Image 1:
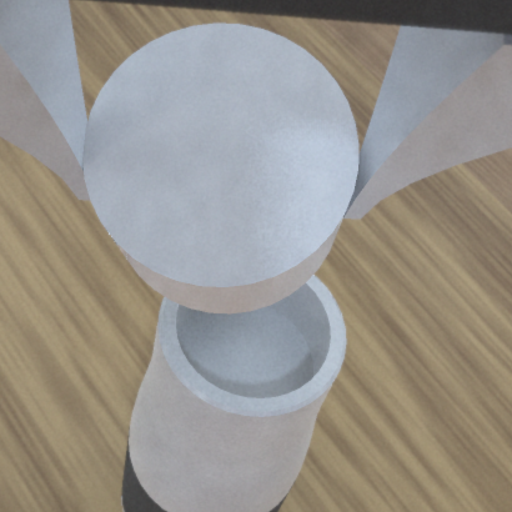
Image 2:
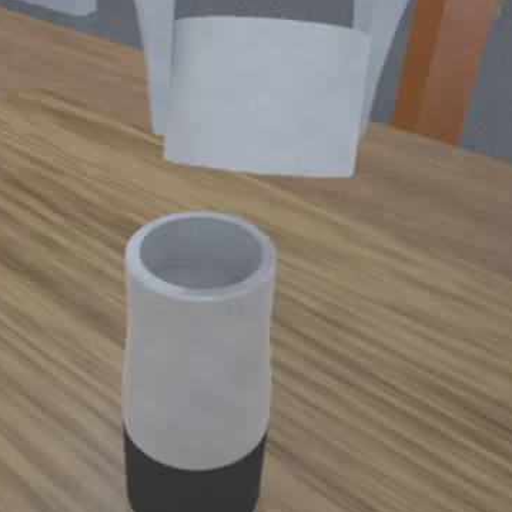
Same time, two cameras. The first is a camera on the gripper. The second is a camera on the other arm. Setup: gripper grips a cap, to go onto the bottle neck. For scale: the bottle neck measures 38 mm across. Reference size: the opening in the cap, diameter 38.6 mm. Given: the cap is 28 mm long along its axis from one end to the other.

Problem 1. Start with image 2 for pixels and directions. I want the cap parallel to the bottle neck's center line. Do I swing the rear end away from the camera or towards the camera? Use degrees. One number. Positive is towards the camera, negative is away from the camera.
24

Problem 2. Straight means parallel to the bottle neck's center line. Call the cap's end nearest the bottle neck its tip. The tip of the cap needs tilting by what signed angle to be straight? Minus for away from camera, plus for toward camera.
-24°

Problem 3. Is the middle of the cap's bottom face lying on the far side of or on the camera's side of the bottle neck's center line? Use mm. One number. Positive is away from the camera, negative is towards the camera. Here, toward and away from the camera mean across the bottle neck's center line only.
-6.2
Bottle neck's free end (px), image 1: (254, 325)
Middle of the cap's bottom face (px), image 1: (226, 199)
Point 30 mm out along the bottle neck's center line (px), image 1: (282, 241)
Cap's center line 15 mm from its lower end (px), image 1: (223, 175)
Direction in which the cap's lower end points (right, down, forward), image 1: [-0.01, 0.23, 0.97]
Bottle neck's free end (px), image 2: (201, 250)
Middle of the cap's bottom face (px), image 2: (256, 166)
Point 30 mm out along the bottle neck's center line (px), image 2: (204, 142)
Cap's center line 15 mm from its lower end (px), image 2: (264, 96)
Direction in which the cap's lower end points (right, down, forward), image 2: [-0.08, 0.98, 0.20]
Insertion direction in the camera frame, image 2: [-0.02, 0.82, 0.58]
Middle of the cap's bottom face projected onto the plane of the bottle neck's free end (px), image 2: (248, 268)
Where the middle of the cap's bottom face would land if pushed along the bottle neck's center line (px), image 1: (207, 282)

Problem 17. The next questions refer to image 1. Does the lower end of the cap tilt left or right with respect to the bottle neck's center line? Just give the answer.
Right

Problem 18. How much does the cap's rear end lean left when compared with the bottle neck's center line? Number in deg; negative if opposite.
4
